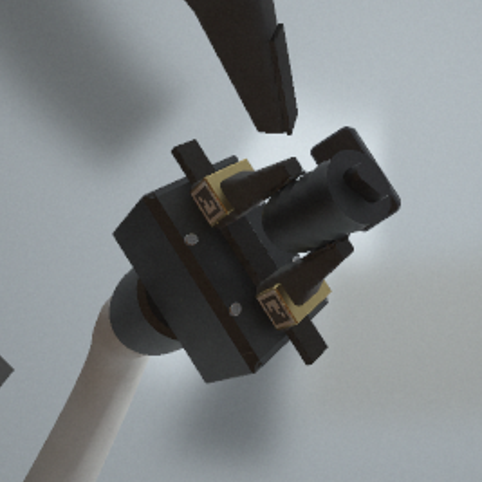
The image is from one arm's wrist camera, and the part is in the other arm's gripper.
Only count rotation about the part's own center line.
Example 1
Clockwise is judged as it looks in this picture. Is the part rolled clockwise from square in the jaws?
no

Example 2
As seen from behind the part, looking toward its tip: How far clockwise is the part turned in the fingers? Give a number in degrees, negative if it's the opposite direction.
26

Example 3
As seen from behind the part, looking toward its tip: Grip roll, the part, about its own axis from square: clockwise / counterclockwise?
clockwise

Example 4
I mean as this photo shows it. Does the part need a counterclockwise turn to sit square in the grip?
no
